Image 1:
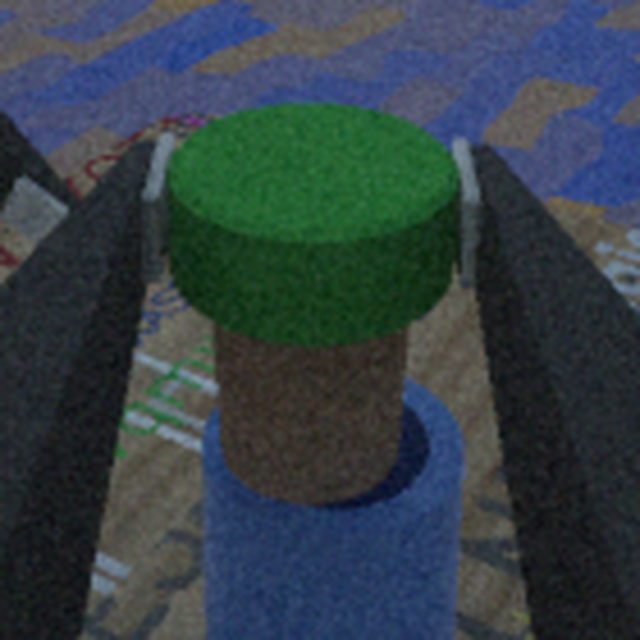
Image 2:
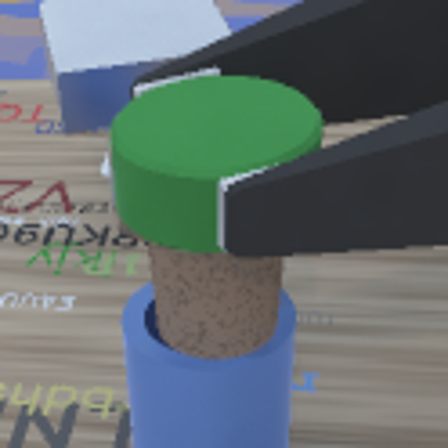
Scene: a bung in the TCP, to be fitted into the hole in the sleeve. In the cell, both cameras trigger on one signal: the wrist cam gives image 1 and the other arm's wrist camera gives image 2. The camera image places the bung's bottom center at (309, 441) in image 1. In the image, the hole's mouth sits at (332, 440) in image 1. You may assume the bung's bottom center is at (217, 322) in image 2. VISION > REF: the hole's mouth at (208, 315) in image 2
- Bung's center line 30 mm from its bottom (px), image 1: (311, 220)
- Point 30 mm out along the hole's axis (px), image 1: (336, 219)
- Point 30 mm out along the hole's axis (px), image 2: (205, 159)
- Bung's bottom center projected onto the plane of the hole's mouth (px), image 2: (217, 323)
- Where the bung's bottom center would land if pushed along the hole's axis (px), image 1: (309, 442)
